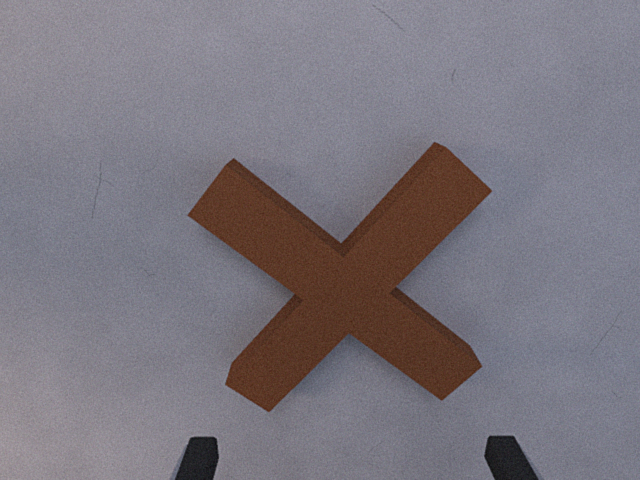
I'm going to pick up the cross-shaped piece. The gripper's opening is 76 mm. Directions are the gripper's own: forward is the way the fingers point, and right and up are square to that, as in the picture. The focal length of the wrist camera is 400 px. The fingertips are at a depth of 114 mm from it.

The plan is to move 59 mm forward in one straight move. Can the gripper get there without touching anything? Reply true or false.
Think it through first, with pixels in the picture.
Path of the gripper's tip: (352, 446) to (340, 329)
Height above the table: 64 mm to 5 mm
After 51 mm, a finger hits the cross-shaped piece at (452, 350).
Answer: false
